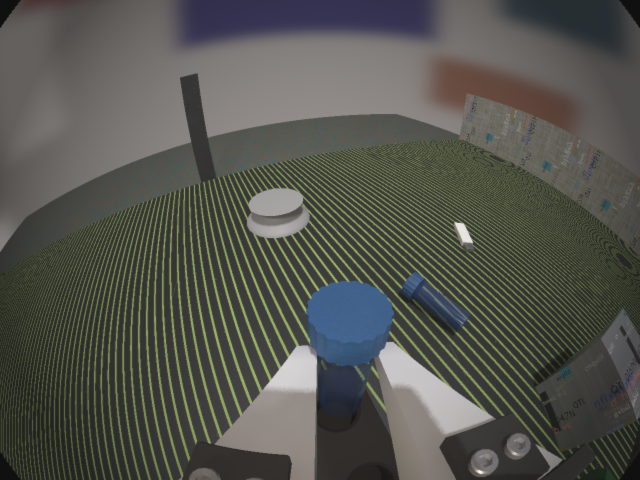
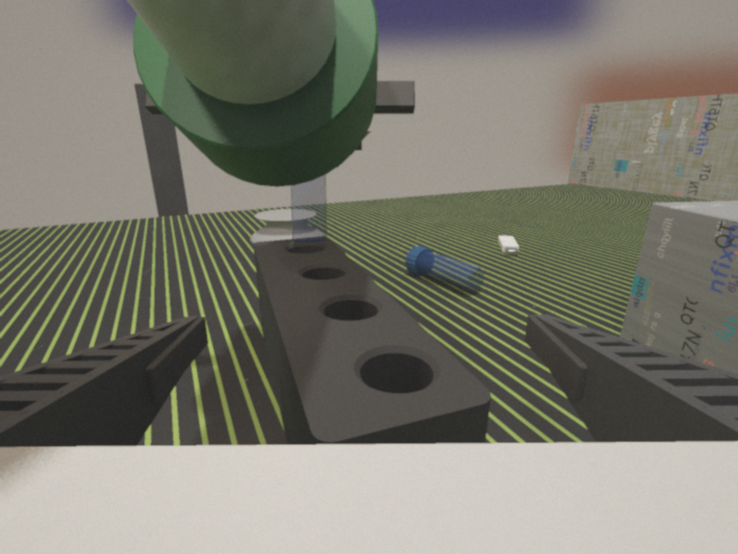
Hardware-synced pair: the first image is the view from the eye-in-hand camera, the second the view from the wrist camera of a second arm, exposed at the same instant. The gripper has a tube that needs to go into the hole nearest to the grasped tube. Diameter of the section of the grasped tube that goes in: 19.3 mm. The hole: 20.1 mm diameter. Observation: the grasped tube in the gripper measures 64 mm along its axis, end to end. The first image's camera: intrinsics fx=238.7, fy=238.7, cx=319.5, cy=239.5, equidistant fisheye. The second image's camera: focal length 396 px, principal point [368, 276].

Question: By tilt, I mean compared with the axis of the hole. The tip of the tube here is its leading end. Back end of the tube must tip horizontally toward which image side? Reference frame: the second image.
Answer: Left
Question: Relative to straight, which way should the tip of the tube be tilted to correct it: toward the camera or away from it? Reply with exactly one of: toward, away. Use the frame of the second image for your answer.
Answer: away
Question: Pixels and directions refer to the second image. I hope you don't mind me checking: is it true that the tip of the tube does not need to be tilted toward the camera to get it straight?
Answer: Yes
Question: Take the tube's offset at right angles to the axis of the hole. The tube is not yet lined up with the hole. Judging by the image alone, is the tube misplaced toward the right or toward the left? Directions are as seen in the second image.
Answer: Toward the right
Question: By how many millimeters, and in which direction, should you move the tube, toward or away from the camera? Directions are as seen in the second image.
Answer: 4.1 mm toward the camera
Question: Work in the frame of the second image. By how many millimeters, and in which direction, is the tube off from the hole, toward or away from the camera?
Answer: 4.1 mm away from the camera
